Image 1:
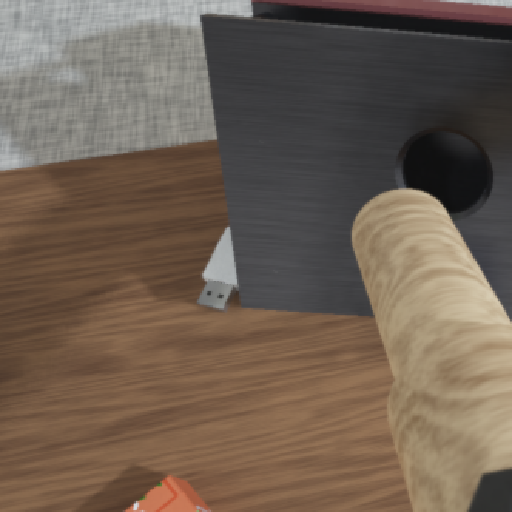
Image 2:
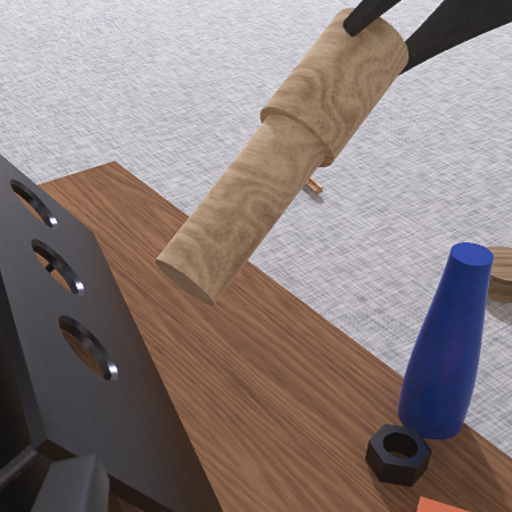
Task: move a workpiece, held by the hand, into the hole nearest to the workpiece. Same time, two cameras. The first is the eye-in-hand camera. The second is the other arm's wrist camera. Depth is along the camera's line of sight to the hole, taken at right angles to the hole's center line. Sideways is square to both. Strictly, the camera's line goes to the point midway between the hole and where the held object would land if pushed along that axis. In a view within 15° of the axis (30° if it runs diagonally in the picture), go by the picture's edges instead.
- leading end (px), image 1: (402, 234)
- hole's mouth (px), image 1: (444, 175)
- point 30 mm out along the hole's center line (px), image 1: (431, 205)
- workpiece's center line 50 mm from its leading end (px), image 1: (443, 325)
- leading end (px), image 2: (184, 282)
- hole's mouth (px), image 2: (88, 348)
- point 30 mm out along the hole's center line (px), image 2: (142, 301)
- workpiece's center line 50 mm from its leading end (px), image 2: (257, 187)
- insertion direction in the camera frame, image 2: [-0.74, 0.65, 0.16]
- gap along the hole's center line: 49 mm
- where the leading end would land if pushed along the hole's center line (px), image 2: (96, 359)
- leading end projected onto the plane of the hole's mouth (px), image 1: (428, 181)
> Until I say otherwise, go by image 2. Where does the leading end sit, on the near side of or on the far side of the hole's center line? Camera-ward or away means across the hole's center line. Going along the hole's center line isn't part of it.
near side
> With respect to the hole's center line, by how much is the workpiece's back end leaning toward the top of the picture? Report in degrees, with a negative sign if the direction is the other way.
11
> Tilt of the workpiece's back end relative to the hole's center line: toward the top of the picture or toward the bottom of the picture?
up
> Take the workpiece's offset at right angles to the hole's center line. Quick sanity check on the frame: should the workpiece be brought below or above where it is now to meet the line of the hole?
Above
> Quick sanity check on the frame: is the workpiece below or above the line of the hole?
Below
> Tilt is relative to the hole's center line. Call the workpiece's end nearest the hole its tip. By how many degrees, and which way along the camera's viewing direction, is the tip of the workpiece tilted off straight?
20° toward the camera
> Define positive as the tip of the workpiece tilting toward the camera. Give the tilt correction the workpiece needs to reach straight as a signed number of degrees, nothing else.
-20
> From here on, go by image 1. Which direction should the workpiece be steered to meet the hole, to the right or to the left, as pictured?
It should be steered to the right.
